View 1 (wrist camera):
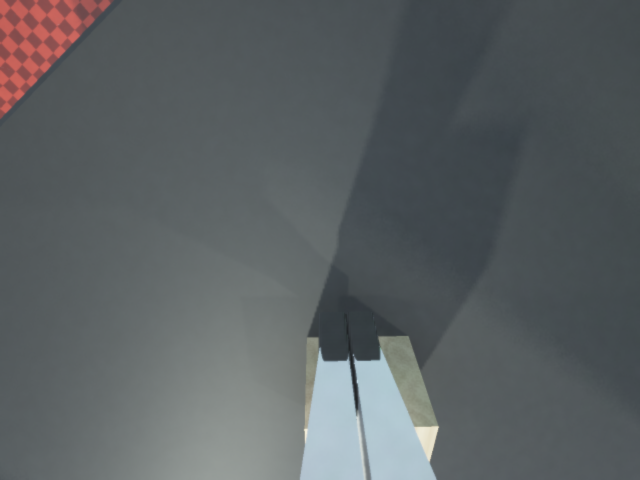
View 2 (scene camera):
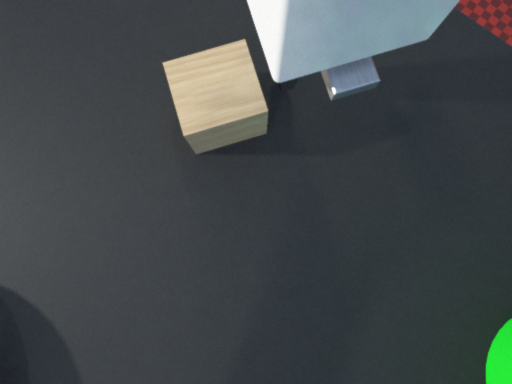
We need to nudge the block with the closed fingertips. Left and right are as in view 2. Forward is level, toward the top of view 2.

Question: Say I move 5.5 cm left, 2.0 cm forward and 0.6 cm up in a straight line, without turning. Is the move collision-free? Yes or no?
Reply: No
